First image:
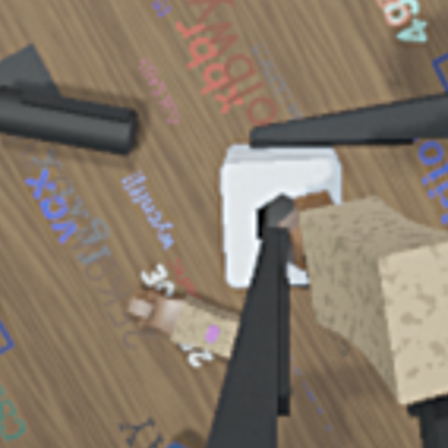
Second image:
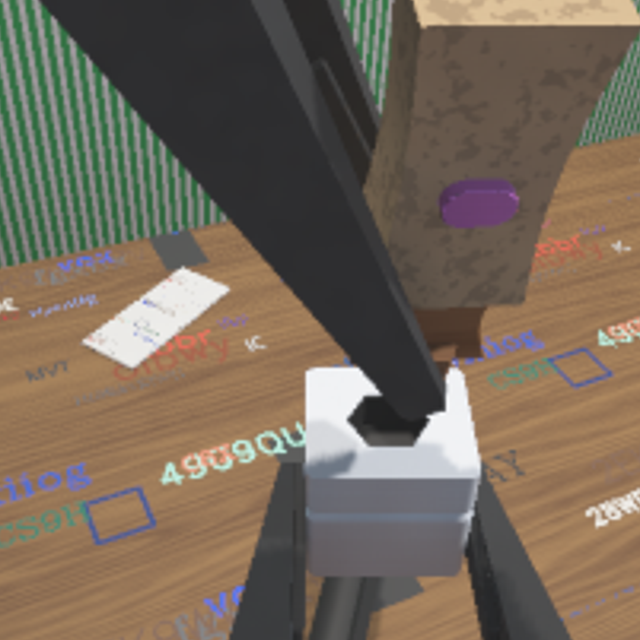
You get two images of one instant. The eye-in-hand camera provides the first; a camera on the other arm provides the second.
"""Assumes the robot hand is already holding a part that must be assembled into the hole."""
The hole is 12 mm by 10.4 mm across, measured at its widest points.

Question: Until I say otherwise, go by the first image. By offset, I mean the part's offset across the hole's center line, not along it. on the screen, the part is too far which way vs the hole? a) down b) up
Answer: b
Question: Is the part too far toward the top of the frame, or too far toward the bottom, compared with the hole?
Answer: Too far toward the top
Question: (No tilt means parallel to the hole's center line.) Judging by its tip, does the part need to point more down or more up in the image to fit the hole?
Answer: up
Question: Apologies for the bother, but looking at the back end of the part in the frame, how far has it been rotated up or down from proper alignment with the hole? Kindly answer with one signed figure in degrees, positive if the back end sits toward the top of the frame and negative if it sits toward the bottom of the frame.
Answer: +4°
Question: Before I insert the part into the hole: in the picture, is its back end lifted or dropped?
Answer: Lifted
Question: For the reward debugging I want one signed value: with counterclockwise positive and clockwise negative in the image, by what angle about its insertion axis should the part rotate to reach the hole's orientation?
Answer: -6°
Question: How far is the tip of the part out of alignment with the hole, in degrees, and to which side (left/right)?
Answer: 13 degrees, left
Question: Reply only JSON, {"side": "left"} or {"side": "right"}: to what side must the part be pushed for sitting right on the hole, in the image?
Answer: {"side": "left"}
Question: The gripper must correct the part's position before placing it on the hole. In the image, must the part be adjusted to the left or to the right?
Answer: To the left
